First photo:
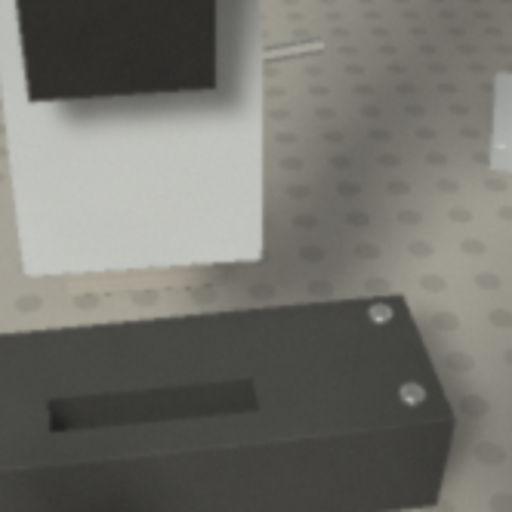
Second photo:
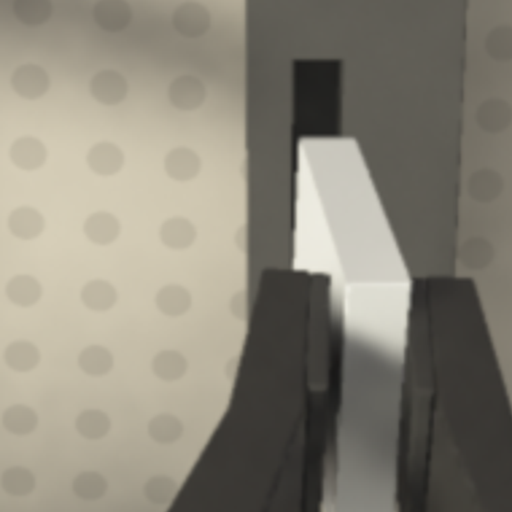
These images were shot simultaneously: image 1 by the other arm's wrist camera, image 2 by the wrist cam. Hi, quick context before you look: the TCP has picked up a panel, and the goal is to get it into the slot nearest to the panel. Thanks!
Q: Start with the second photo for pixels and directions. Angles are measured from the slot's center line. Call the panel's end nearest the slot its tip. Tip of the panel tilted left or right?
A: Left

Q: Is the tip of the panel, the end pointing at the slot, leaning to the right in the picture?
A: No
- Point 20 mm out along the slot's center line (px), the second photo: [319, 225]
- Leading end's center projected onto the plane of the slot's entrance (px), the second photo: [316, 163]
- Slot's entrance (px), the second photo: [316, 164]
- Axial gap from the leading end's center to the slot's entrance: 28.1 mm
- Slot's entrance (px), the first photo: [152, 405]
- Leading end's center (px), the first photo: [141, 256]
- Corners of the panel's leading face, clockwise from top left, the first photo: [26, 251], [254, 235], [261, 260], [24, 277]
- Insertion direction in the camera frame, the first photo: [0.03, 0.76, 0.65]
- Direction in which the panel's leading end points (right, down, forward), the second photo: [-0.15, -0.37, 0.92]
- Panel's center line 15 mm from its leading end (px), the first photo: [135, 154]
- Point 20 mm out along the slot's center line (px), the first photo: [145, 302]
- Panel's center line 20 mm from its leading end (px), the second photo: [344, 329]
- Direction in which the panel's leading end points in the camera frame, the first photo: [0.03, 0.82, 0.57]
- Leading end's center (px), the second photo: [321, 252]
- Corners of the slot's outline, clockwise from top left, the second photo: [292, 58], [343, 58], [340, 265], [290, 265]
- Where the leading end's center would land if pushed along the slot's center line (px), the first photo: [151, 405]

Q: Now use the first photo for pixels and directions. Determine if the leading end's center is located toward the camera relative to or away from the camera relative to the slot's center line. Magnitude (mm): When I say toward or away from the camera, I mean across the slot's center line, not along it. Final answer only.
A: 0.0 mm
